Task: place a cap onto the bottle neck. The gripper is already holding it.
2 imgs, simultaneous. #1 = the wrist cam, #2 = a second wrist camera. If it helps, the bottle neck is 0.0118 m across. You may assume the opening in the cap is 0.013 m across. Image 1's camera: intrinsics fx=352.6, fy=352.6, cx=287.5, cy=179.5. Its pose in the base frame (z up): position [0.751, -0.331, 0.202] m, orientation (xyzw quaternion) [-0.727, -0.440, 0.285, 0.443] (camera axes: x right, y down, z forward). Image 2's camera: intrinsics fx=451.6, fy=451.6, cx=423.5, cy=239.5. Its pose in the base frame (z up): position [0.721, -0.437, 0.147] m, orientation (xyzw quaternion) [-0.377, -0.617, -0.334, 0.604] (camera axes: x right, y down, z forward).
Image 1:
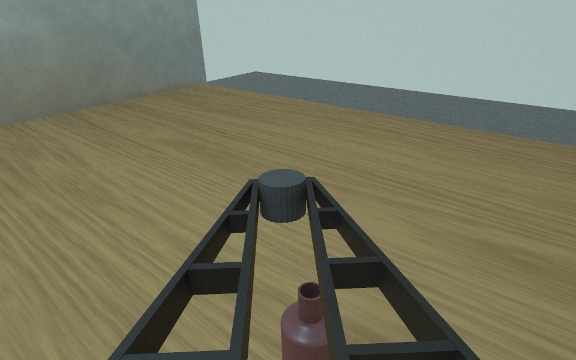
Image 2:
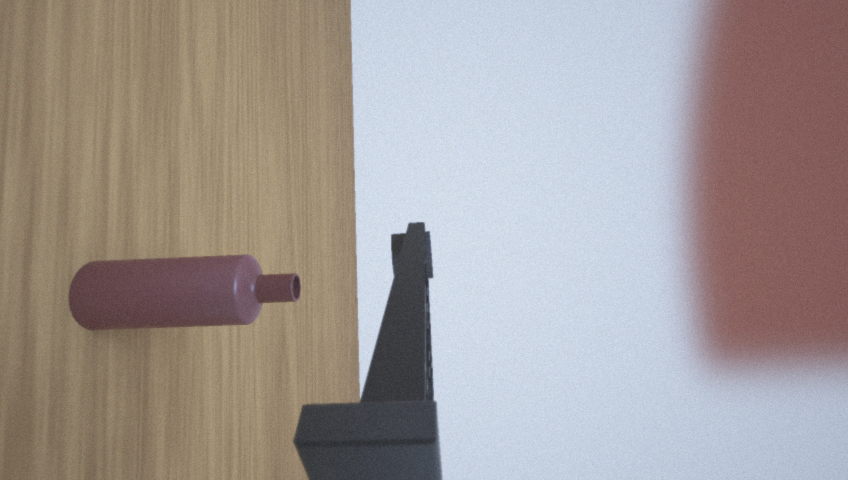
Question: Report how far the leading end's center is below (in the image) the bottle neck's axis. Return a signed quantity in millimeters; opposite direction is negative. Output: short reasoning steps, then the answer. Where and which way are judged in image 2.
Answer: Leading end at [393, 257], bottle neck at [296, 287]
Gap along the axis ≈ 41.0 mm
Pushed straight on, it lands at [291, 261]
Its miss has a component of 25.9 px up in the image
Scale that way ≈ 2.47 px/mm
Offset = 25.9 / 2.47 = 10.5 mm
=> -10.5

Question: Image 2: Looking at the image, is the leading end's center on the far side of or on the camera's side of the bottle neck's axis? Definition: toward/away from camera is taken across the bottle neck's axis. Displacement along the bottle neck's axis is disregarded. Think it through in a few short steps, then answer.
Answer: Image 2: leading end at [393, 257], bottle neck at [296, 287]
Image 1: leading end at [283, 211], bottle neck at [310, 290]
Let g be the gap along the axis, d the offset away from image 2's camera, and s the offset downward in image 2
s ≈ -10.5 mm
In image 2 it looks 37.2 mm out along the axis: 0.95 g + 0.32 d + 0.01 s = 37.2
In image 1 it looks -11.4 mm across the axis (right is positive): 0.56 d + 0.83 s = -11.4
Solving: g = 40.9 mm, d = -4.8 mm
=> Camera's side
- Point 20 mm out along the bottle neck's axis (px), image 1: [310, 255]
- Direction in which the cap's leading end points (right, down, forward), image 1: [0.03, 0.92, 0.40]
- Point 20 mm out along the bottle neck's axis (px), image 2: [344, 285]
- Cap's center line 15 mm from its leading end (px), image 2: [431, 254]
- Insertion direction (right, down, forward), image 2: [-1.00, 0.04, 0.05]
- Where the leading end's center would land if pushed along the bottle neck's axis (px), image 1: [285, 286]
